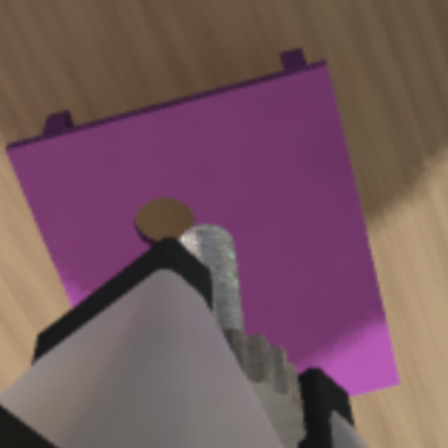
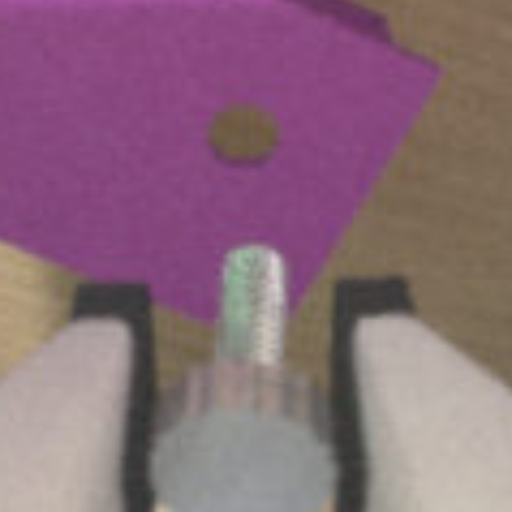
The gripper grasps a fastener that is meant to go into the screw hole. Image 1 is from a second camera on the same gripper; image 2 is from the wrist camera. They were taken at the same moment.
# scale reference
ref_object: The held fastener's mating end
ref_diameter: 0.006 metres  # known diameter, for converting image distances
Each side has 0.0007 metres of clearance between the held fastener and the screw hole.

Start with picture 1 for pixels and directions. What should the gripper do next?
Tilt the fastener's rear end 2° towards the camera, pivoting on its tip. Shift the fastener 5 mm left and 5 mm away from the camera. Then slide it straight in.
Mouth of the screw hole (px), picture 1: x=165, y=223
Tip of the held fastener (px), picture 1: x=206, y=245
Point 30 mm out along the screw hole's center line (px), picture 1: x=160, y=390
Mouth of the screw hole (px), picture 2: x=244, y=137
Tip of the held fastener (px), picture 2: x=254, y=269
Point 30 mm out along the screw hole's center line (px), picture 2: x=244, y=319
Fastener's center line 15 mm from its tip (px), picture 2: x=248, y=370
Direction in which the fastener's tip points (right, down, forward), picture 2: [0.06, -0.40, 0.91]
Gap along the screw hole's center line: 13 mm
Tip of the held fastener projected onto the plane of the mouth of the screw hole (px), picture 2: x=253, y=196
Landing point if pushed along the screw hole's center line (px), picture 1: x=203, y=184
